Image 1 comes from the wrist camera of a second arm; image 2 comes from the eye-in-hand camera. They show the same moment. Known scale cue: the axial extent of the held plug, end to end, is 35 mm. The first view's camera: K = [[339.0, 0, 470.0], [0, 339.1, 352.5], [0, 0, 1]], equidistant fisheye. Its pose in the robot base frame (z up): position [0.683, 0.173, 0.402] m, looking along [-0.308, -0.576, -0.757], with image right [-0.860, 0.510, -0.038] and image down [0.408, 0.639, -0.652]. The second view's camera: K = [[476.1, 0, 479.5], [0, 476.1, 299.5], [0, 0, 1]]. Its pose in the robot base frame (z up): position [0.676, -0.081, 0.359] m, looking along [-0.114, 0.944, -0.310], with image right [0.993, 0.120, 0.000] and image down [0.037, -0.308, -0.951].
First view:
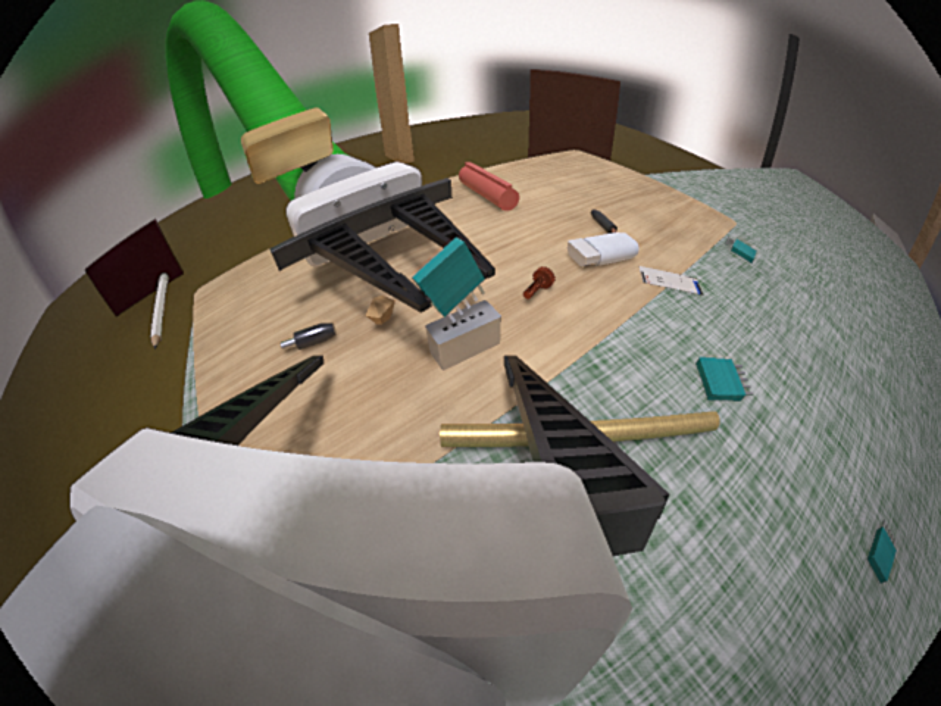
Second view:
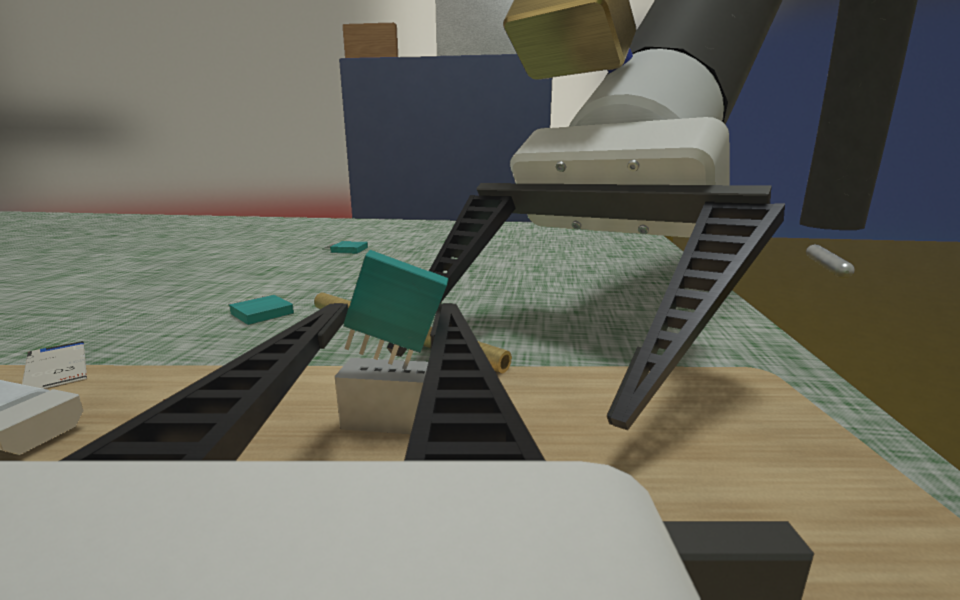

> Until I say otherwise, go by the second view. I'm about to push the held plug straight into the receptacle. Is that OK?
Not yet. Tilt the held plug's top 20° left and 9° away from the camera, pivoting on its bottom. Roll it 7° clockwise, as seen from its top. Move the held plug 0.0052 m right and 0.0006 m away from the camera. Then push it straight in.
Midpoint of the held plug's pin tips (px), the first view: (468, 306)
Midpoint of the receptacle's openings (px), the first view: (463, 320)
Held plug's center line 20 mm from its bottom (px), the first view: (452, 281)
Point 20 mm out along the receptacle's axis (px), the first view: (461, 289)
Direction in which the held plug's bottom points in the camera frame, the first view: [0.37, 0.48, 0.80]
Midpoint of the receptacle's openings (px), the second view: (392, 369)
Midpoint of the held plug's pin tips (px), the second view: (375, 358)
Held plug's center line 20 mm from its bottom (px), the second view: (393, 308)
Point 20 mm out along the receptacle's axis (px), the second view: (388, 315)
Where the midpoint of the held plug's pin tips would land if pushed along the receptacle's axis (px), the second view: (376, 372)
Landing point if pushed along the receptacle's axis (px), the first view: (469, 314)

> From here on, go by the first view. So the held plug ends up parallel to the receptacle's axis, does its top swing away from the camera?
Yes

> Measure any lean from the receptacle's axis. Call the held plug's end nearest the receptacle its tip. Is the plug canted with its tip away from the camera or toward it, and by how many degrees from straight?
Tip away from the camera, 9°
